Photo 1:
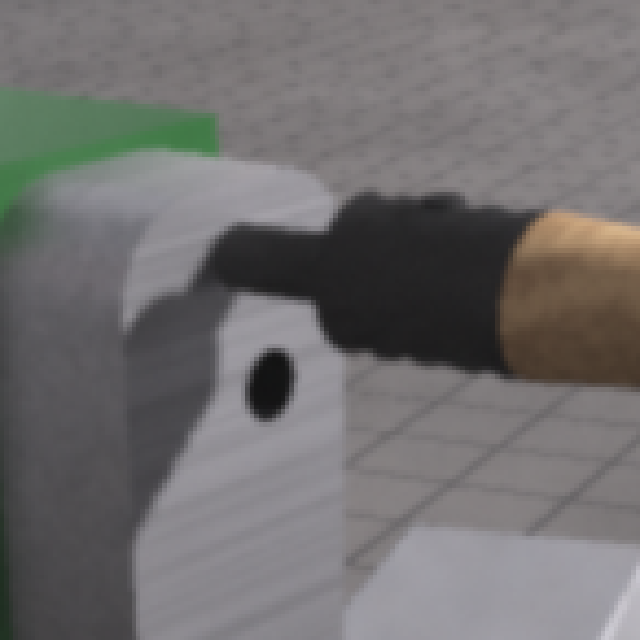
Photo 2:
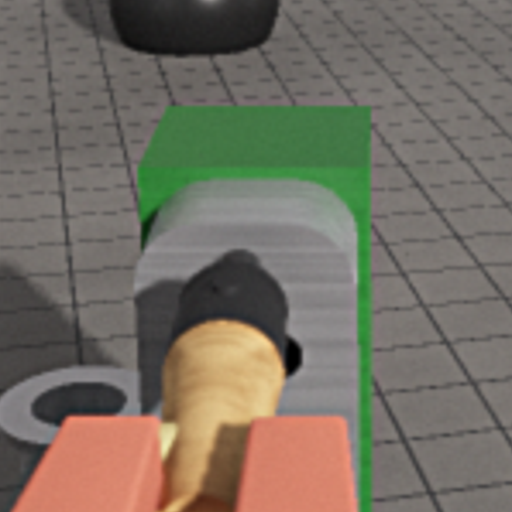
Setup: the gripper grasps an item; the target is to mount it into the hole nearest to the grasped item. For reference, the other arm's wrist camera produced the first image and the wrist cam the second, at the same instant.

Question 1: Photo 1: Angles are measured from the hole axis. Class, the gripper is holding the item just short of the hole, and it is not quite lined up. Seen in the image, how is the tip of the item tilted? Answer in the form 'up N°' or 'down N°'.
down 2°
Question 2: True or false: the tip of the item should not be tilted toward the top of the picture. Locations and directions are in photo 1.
False
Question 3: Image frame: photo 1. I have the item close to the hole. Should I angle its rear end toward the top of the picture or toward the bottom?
Bottom
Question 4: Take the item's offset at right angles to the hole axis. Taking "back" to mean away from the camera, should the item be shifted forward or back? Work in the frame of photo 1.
back
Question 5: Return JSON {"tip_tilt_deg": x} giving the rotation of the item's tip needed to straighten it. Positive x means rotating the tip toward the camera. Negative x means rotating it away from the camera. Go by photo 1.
{"tip_tilt_deg": -2}
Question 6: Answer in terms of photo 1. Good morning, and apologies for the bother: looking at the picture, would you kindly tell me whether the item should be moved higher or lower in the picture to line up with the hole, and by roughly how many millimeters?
Lower, by 8.4 mm
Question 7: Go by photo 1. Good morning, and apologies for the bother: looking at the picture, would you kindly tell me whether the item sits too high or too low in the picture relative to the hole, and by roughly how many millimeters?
Too high, by 8.4 mm
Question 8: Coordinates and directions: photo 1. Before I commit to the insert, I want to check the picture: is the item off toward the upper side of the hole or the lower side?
It's off toward the upper side in the picture.
